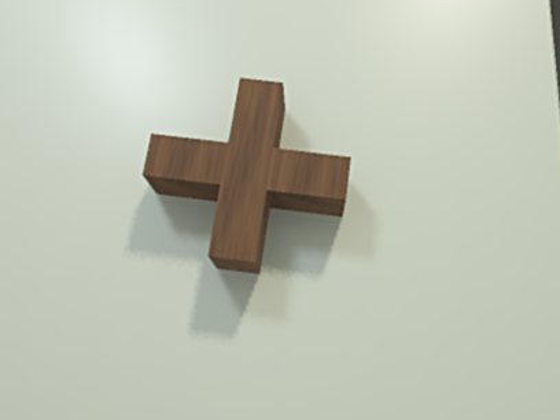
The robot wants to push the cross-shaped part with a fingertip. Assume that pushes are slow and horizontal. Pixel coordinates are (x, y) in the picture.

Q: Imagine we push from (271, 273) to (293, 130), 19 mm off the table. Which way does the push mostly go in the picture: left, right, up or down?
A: up

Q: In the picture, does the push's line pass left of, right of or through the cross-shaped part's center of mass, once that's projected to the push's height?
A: Right of it

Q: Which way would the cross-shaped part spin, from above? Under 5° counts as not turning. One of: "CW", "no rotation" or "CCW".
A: CCW
